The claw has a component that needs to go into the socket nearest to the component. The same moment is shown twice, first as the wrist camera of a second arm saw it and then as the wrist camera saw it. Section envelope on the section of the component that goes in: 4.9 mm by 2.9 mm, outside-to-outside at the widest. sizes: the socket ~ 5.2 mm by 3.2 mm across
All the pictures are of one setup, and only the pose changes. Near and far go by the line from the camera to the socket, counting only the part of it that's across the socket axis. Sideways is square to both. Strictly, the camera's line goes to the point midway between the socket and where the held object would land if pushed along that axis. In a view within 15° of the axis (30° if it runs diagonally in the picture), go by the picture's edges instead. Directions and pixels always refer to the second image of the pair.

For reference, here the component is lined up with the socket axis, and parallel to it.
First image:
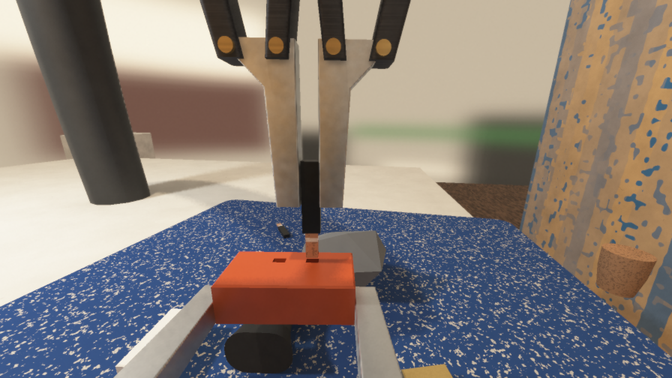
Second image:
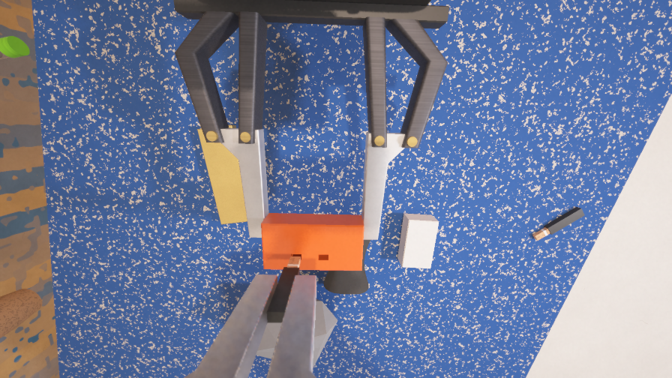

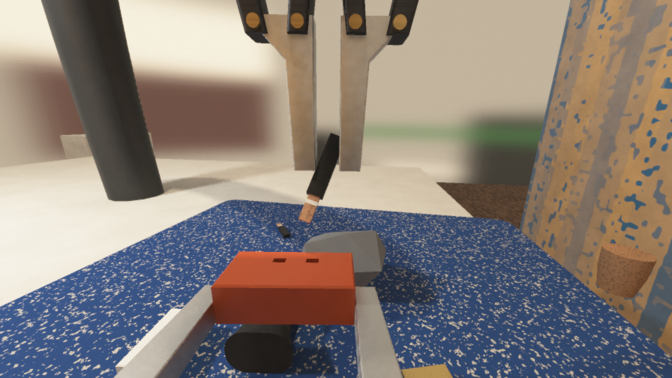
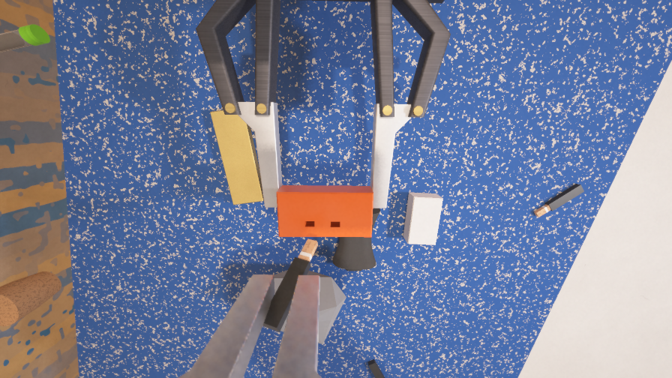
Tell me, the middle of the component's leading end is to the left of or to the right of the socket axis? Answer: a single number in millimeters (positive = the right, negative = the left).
3.7
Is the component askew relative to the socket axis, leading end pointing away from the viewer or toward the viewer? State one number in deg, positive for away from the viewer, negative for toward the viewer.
-33
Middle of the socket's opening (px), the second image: [309, 224]
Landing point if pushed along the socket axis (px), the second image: [315, 228]
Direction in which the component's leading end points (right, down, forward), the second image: [0.32, -0.66, 0.68]
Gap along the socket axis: 16.6 mm

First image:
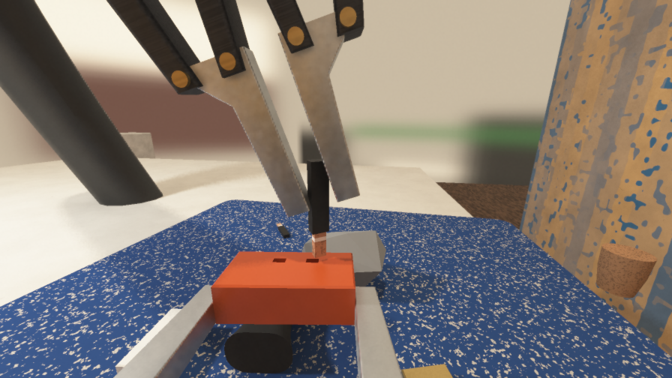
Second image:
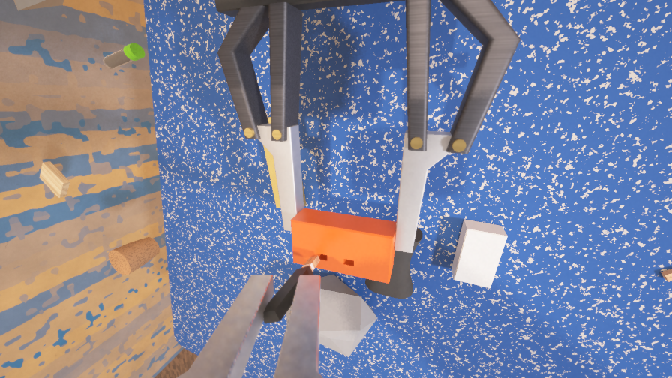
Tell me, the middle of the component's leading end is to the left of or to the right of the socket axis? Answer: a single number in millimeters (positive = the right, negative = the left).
-2.5
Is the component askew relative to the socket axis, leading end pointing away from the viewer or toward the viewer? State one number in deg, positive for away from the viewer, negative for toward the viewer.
2
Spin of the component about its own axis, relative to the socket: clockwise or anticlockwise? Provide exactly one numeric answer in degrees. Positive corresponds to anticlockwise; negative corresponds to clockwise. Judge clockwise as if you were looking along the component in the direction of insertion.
27
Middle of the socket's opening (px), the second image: [322, 257]
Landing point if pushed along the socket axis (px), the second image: [317, 255]
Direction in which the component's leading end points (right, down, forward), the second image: [0.30, -0.28, 0.91]
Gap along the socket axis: 2.5 mm
